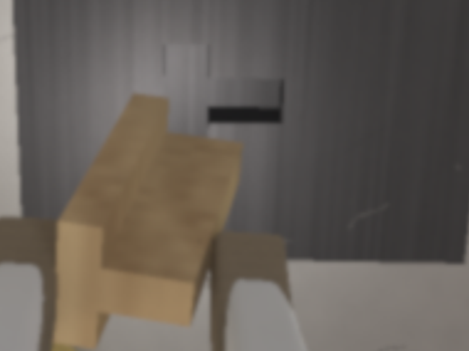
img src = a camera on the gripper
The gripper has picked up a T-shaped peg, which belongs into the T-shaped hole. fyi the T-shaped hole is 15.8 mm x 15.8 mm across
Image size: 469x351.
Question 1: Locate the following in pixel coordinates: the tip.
[185, 153]
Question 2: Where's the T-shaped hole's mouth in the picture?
[222, 100]
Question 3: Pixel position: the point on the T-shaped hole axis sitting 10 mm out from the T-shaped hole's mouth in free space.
[224, 133]
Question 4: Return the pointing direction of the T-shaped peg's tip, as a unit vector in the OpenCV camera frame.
[0.21, -0.37, 0.90]
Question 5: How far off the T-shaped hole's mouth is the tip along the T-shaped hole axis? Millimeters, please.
8 mm
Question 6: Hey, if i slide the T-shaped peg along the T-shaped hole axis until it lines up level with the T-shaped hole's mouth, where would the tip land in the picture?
[185, 127]
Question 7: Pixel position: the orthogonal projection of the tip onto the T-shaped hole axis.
[224, 125]
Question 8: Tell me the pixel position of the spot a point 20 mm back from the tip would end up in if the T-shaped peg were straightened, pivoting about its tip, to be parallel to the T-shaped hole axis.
[184, 230]
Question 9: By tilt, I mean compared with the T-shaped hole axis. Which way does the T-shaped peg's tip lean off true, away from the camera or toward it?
Away
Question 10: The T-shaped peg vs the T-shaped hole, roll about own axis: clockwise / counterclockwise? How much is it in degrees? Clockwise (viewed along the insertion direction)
3° clockwise
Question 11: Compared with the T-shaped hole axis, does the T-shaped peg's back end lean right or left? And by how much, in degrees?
10° left
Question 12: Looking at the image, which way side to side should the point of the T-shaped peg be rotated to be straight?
Left
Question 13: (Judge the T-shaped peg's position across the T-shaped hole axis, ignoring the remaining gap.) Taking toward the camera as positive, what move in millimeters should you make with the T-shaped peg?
4 mm
